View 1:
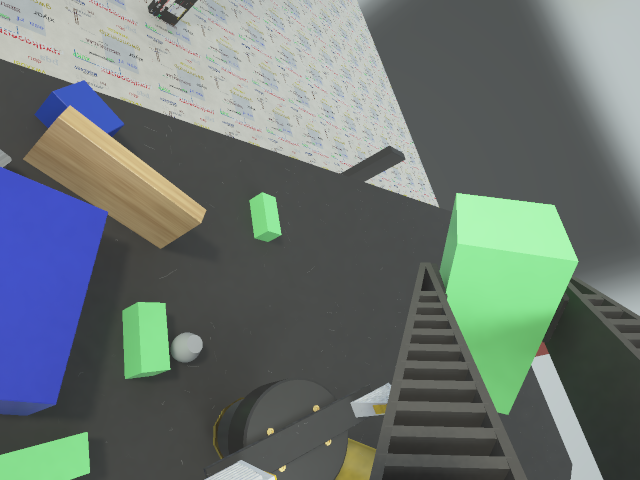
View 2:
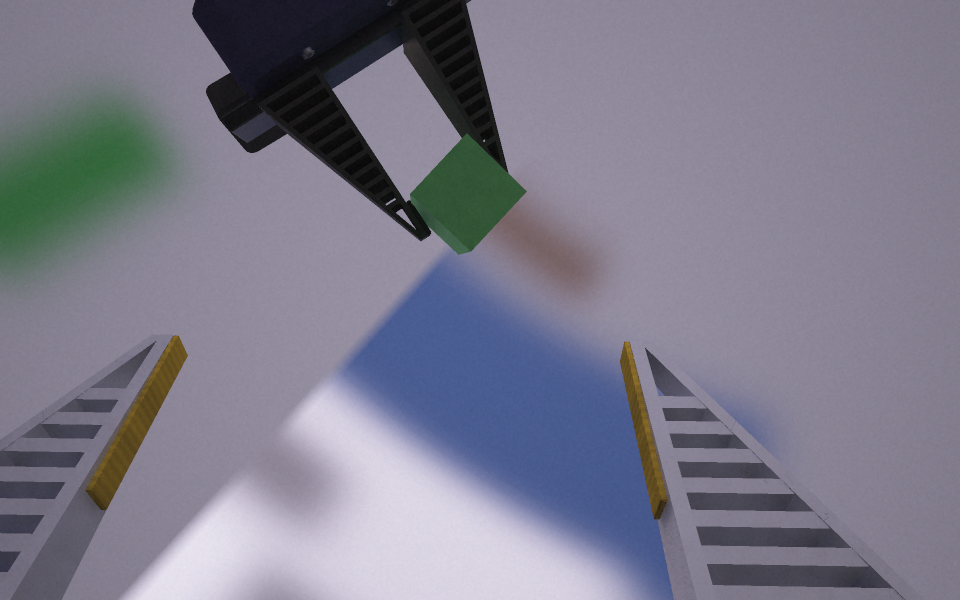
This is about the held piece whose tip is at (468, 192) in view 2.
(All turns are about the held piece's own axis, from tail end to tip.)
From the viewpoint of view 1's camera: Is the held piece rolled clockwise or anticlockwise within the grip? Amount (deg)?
clockwise, 13.5 degrees
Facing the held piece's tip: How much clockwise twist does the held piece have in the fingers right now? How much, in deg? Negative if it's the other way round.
-13.5
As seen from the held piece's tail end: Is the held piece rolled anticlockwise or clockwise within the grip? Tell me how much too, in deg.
clockwise, 13.5 degrees
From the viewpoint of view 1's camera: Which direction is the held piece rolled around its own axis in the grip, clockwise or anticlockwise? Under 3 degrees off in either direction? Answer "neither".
clockwise
